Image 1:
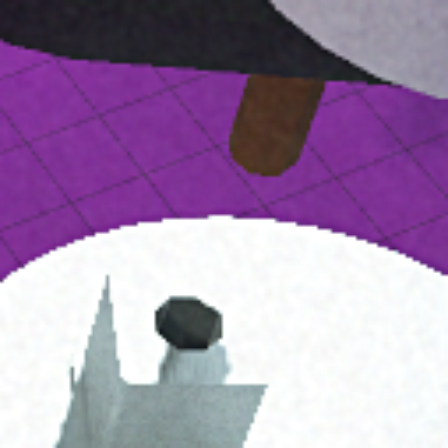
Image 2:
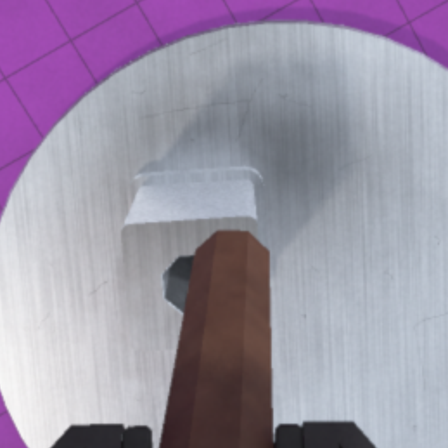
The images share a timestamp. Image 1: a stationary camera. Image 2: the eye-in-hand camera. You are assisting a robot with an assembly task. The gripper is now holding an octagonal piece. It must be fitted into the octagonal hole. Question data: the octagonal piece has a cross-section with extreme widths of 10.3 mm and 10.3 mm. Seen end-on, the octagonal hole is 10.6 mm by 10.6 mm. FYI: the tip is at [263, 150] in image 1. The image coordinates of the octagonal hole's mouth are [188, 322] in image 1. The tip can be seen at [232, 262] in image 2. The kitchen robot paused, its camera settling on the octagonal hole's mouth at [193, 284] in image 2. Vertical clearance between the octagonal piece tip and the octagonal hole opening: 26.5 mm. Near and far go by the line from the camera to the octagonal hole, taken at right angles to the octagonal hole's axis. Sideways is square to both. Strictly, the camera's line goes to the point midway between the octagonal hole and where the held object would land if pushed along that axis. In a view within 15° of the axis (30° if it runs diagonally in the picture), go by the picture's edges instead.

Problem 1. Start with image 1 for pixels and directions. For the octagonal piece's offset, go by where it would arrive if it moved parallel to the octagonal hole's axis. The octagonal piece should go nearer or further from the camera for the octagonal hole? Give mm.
Nearer, 15.8 mm.

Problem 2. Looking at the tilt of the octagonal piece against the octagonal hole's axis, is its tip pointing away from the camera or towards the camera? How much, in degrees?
5.5 degrees away

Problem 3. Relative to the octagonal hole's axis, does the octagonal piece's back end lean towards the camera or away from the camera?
towards
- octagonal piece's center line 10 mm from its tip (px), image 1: [276, 112]
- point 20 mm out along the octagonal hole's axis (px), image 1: [215, 246]
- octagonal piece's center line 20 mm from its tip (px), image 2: [226, 341]
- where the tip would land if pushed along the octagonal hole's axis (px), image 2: [232, 205]
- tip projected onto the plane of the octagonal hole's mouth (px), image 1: [226, 255]
